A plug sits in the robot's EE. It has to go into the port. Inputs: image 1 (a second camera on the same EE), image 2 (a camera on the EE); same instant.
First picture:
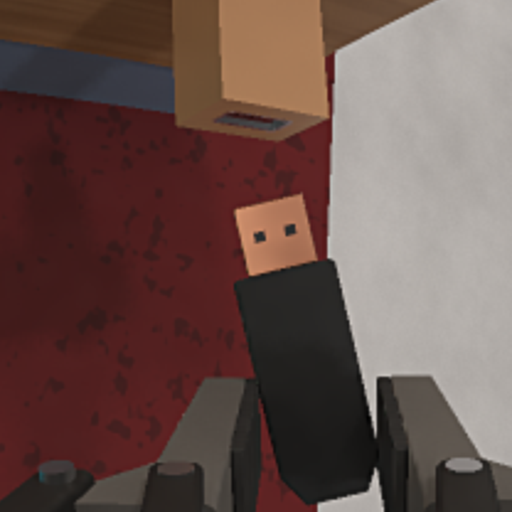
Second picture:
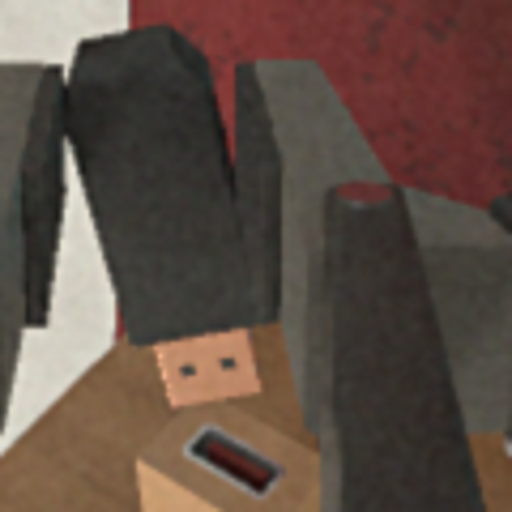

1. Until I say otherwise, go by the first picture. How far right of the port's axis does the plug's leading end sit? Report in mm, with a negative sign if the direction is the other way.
+1.7
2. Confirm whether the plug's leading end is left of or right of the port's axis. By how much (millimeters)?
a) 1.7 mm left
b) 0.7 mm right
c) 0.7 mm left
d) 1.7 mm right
d
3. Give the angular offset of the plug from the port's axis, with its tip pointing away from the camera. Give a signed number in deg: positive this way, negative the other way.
-8
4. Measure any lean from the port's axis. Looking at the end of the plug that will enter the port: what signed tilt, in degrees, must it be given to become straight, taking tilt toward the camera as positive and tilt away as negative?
-8°
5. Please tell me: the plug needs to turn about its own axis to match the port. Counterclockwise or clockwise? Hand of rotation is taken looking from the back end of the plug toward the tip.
Clockwise
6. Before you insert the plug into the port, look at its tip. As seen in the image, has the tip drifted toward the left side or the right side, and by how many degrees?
The left side, 9 degrees
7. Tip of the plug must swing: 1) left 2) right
2
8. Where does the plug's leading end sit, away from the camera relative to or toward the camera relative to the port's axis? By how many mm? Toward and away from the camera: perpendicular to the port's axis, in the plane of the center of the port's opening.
Toward, 0.3 mm
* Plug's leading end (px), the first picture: (267, 202)
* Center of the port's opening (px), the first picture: (252, 121)
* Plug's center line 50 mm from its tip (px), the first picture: (333, 482)
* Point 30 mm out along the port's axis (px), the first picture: (263, 289)
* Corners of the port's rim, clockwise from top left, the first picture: (215, 121), (231, 112), (289, 122), (272, 130)
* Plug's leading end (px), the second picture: (216, 388)
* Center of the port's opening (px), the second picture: (234, 460)
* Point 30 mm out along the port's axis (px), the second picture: (225, 305)
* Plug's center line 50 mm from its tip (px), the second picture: (127, 59)
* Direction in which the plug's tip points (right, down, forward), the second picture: [0.22, 0.88, 0.41]
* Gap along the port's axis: 15.0 mm
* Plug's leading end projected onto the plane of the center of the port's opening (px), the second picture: (221, 462)
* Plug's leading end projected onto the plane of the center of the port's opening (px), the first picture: (262, 120)
